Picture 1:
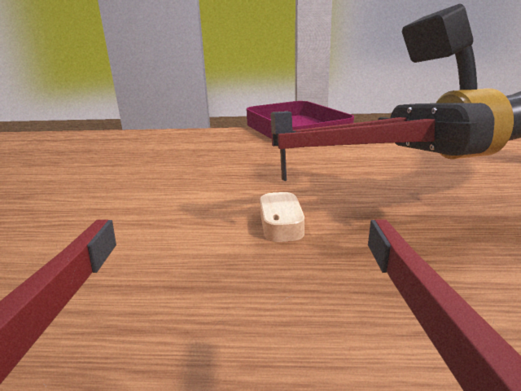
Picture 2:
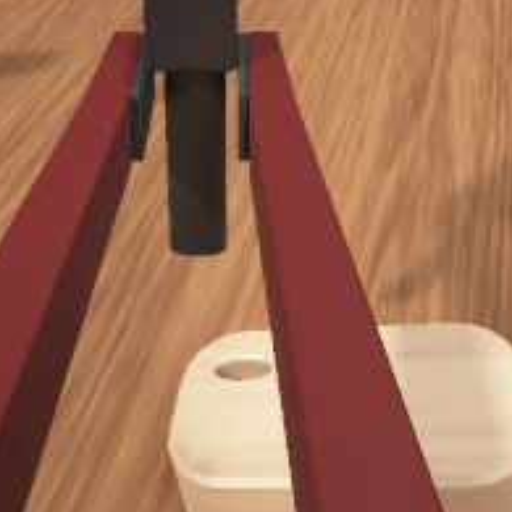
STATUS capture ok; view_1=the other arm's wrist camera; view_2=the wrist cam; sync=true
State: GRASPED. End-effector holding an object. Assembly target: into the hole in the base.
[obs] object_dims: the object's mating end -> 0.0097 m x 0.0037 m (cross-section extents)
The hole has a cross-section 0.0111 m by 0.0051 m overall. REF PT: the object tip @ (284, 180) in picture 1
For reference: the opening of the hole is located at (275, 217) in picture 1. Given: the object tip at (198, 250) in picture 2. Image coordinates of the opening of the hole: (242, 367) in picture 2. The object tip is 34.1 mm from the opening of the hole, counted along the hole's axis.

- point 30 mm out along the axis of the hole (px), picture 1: (275, 185)
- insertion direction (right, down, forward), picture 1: [0.03, 0.91, 0.42]
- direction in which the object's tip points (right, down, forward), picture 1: [0.06, 0.97, 0.25]
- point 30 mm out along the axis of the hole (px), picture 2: (212, 241)
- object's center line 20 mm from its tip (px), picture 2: (196, 150)
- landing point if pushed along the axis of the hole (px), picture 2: (235, 398)
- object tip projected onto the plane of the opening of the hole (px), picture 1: (284, 216)

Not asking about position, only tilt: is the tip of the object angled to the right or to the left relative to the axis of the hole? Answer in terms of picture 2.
left

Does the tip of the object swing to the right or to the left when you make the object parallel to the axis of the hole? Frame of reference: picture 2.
right

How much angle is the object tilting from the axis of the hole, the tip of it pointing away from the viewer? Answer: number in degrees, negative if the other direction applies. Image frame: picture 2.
3

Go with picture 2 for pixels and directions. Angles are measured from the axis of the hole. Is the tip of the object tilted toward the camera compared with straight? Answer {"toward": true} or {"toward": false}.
{"toward": false}

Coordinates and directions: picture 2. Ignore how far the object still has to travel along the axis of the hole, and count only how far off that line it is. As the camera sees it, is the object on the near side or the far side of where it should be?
the near side

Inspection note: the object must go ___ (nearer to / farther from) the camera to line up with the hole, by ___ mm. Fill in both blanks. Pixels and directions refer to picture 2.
Farther from, 6.9 mm

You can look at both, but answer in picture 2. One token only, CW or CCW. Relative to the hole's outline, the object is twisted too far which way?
CCW

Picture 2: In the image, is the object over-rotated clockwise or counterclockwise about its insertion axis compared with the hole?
counterclockwise

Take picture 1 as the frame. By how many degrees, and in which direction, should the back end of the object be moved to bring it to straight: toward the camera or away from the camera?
10°, toward the camera
